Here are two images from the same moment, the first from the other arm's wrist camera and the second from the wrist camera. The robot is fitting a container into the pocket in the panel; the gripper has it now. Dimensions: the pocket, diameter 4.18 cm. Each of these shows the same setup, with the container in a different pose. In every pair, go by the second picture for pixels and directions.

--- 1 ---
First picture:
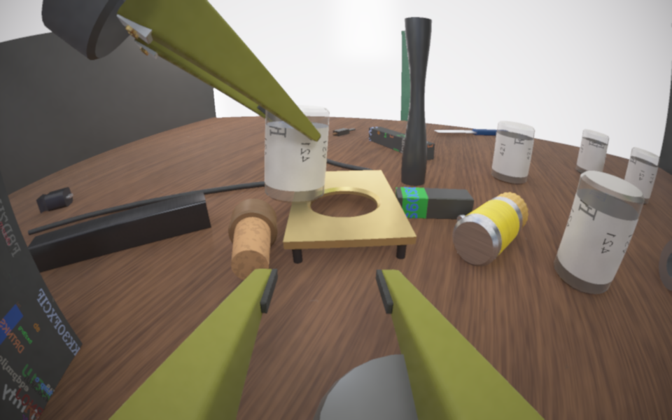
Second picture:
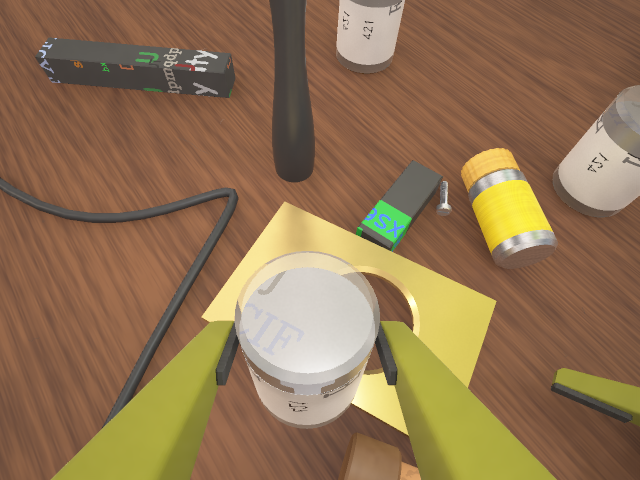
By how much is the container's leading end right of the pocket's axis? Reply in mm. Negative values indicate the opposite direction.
-15.7

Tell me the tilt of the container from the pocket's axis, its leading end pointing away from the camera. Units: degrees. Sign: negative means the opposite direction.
-6
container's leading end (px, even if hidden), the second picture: (307, 374)
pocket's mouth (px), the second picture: (363, 316)
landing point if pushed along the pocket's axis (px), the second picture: (307, 375)
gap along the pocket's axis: 2.0 mm

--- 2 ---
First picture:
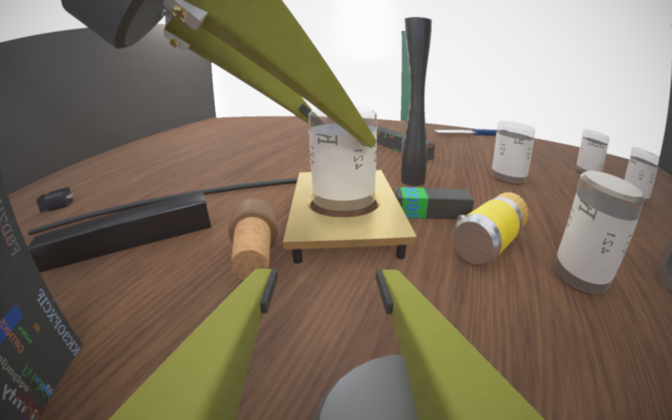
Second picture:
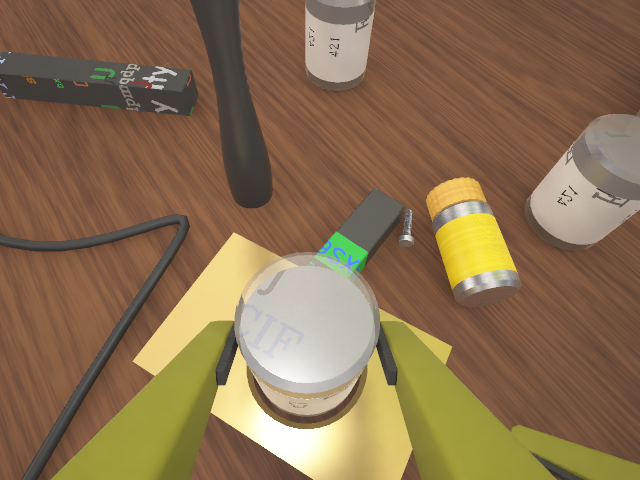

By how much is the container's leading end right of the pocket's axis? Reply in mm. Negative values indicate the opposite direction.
0.0

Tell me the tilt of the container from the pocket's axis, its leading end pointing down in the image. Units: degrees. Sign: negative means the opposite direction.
0
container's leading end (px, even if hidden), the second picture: (307, 362)
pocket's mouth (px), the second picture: (307, 362)
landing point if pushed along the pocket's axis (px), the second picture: (307, 362)
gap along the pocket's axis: 0.2 mm

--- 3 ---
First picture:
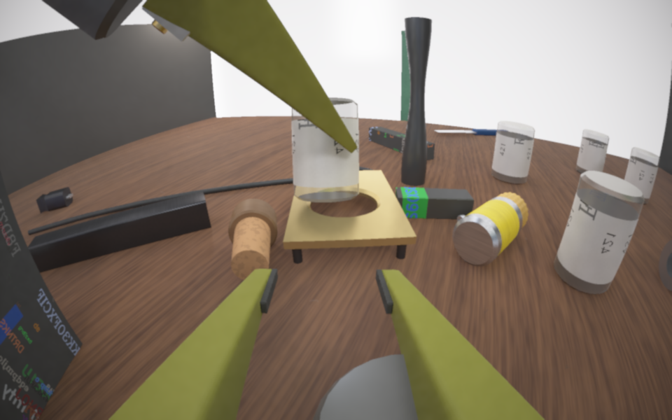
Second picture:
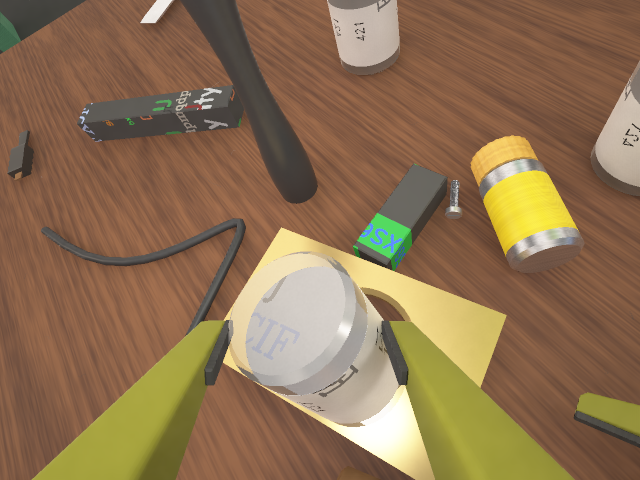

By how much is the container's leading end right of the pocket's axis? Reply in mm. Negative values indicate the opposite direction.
0.5

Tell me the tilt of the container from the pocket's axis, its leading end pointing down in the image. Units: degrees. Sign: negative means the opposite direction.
7
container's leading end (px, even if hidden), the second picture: (356, 371)
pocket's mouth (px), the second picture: (356, 341)
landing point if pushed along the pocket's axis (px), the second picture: (359, 374)
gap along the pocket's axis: 5.7 mm

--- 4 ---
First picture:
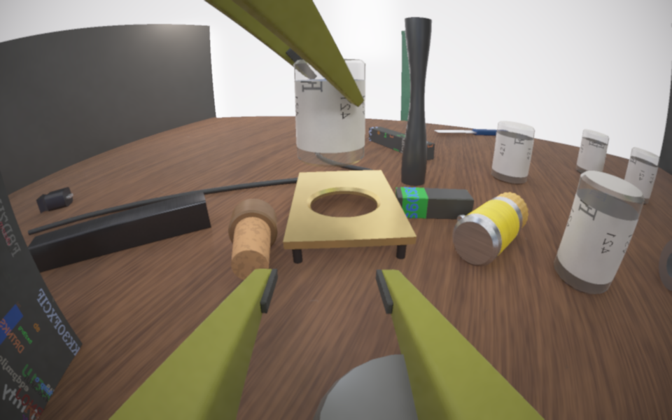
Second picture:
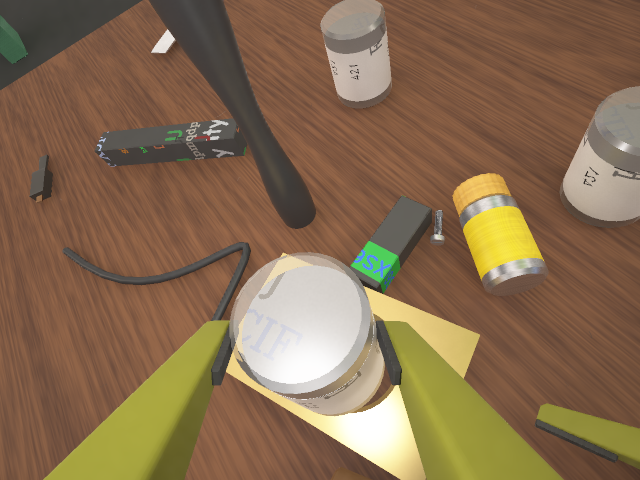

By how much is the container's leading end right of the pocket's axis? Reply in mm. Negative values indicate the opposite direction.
-1.2

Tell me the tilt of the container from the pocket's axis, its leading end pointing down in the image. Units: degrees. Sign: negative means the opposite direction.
0
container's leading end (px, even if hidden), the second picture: (334, 361)
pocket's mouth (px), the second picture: (349, 357)
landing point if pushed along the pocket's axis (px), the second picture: (347, 375)
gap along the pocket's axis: 28.1 mm

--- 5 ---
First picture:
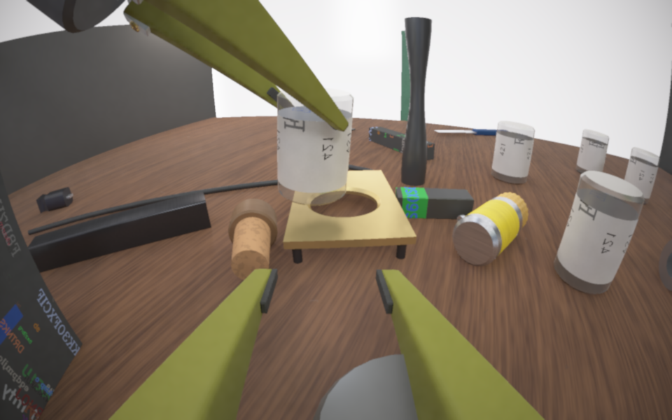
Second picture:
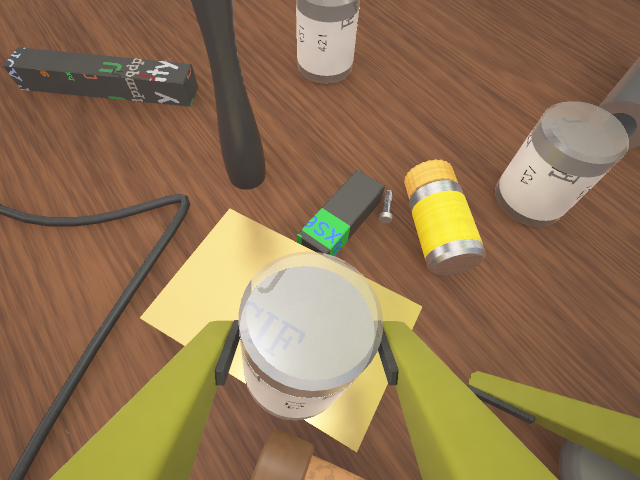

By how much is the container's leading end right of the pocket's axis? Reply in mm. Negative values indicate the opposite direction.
1.6

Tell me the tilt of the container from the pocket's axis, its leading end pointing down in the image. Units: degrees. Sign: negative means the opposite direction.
2
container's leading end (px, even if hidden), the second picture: (295, 365)
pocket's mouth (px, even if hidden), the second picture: (293, 319)
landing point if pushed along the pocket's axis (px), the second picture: (296, 372)
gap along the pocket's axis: 12.0 mm

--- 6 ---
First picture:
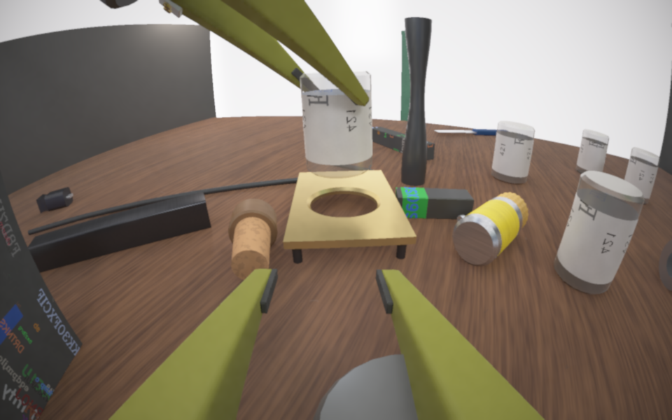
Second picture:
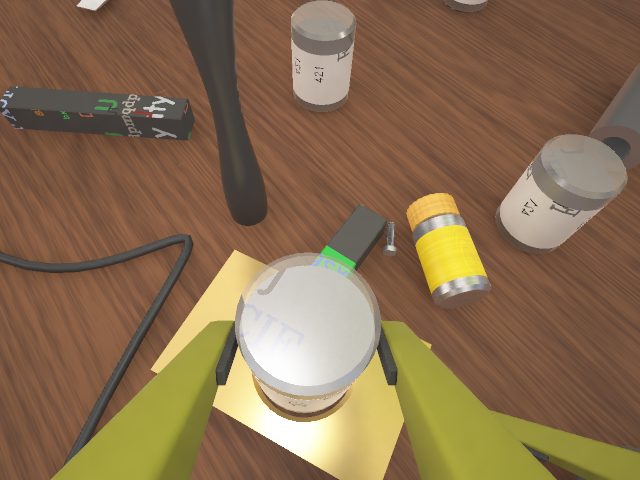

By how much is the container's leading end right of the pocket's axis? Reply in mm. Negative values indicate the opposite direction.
0.1

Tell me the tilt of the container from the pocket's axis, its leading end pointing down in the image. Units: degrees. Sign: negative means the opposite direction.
-2
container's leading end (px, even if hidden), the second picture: (305, 358)
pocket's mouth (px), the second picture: (305, 364)
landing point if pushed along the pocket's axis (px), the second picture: (305, 370)
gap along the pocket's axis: 21.6 mm
